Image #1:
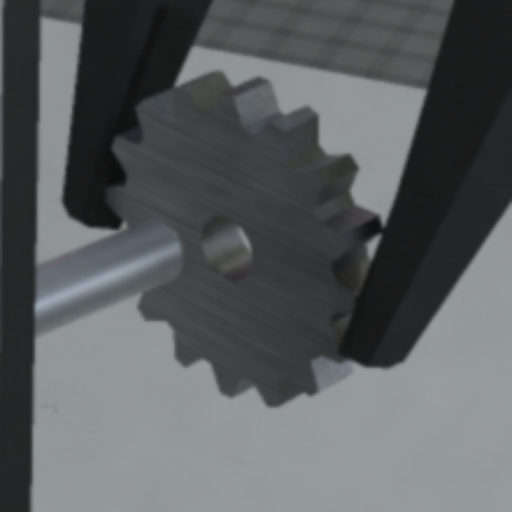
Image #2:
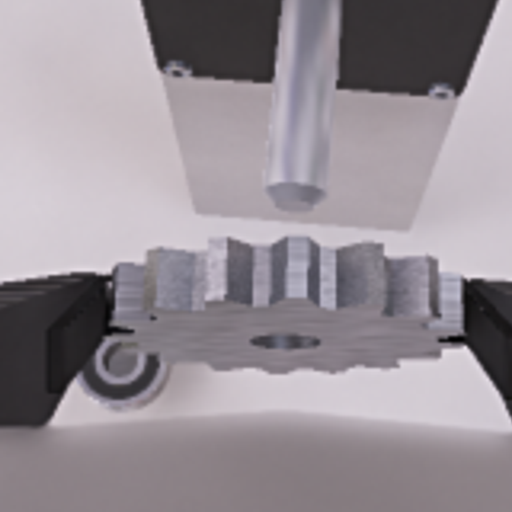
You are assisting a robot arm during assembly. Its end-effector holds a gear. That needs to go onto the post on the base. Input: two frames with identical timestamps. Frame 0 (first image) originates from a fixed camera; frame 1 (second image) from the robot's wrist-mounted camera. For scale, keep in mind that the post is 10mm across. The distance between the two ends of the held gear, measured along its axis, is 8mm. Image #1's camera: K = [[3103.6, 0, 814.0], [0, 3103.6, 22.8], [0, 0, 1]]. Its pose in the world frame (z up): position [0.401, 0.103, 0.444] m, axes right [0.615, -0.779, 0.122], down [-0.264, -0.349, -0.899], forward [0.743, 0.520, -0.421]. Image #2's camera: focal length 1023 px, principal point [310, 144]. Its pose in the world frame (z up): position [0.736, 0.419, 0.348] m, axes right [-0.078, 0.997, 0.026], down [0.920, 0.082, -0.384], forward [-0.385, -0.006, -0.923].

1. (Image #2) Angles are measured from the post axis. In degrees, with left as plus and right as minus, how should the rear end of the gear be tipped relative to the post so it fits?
+4°
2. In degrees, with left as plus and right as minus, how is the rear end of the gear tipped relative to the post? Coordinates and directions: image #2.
-4°
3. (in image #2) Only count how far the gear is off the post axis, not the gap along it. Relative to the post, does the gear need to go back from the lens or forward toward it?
Forward toward the lens, 4.7 mm.
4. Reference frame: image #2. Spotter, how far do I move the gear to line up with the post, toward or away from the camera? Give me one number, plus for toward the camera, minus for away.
+4.7 mm
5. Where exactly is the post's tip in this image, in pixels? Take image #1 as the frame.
[170, 245]
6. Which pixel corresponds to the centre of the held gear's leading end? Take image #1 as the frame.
[226, 248]
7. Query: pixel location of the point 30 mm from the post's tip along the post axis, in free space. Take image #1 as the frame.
[314, 186]
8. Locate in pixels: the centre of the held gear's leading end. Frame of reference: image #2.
[286, 288]
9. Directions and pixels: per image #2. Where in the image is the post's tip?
[294, 206]
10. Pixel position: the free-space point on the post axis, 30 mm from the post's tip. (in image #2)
[276, 408]
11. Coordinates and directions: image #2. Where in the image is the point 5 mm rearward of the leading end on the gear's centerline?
[286, 321]
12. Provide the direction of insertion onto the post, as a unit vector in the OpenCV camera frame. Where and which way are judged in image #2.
[0.08, -0.92, 0.39]
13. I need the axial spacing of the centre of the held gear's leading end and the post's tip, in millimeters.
11.5
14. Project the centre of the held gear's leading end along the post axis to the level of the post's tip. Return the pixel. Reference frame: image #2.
[293, 216]
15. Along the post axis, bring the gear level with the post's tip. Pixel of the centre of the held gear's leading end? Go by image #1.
[170, 272]
